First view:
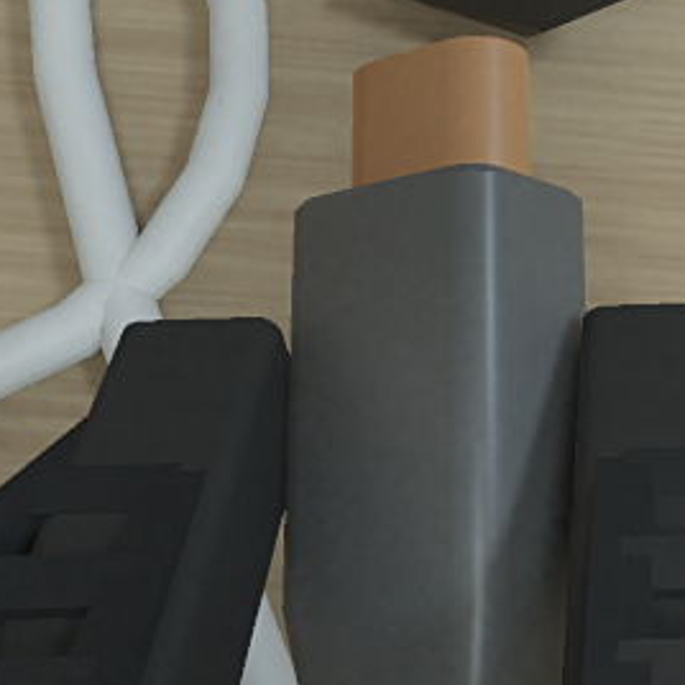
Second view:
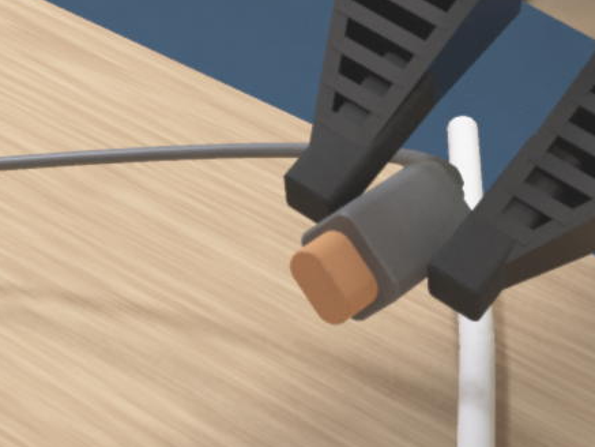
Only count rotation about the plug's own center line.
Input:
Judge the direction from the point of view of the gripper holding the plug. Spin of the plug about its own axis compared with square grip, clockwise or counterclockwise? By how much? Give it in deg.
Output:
Counterclockwise, 30°

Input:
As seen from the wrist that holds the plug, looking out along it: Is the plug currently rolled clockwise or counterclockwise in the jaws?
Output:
Counterclockwise
